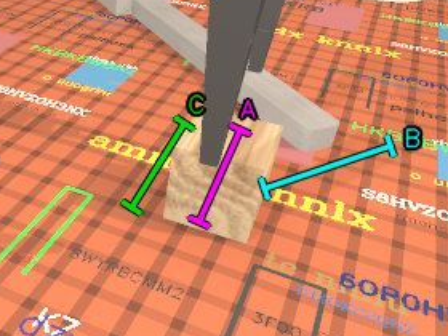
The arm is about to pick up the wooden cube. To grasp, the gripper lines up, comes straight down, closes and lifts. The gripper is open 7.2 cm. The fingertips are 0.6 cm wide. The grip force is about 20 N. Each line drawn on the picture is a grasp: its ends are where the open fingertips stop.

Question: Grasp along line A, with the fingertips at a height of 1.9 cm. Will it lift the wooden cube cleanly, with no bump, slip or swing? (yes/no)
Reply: yes
